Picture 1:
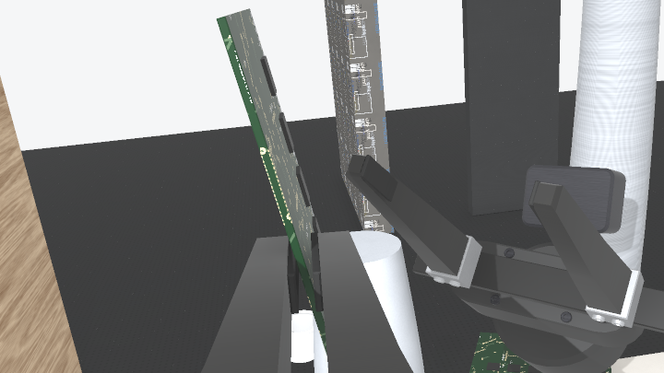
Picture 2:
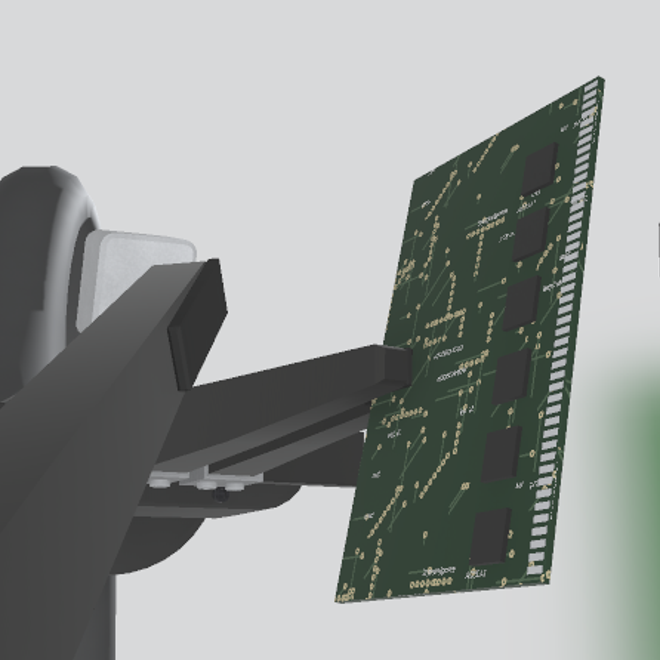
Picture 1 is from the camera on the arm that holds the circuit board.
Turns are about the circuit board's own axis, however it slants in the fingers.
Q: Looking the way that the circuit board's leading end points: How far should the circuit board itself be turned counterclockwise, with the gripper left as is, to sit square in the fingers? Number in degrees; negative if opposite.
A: -11.9
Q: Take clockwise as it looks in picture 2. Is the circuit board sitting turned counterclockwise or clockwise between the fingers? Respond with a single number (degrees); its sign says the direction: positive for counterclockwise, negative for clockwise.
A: -11.9
